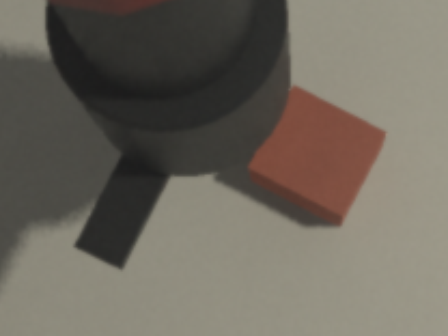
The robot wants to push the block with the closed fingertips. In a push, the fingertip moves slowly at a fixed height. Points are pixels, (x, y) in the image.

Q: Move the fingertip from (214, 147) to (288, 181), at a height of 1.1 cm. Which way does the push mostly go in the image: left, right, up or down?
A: right

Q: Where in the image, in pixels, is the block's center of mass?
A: (317, 157)

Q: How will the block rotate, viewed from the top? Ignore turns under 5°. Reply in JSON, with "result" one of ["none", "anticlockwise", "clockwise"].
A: {"result": "anticlockwise"}
